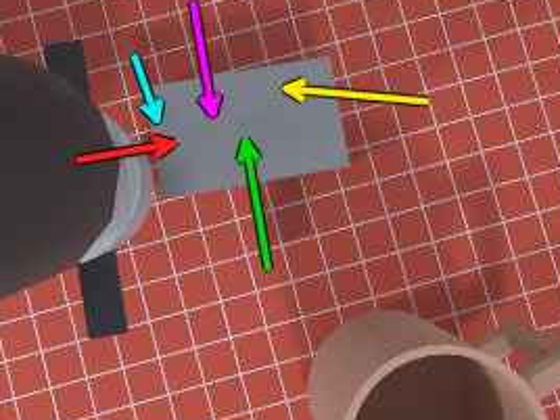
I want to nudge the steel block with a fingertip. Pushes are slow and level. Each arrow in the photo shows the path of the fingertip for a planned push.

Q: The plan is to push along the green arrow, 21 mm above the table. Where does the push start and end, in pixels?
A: From [268, 268] to [245, 141]

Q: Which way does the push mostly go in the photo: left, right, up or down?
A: up

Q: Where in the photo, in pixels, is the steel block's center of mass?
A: [245, 130]

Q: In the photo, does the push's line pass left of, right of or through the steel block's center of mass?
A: Through it

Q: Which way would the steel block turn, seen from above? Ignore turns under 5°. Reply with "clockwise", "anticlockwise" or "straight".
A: straight
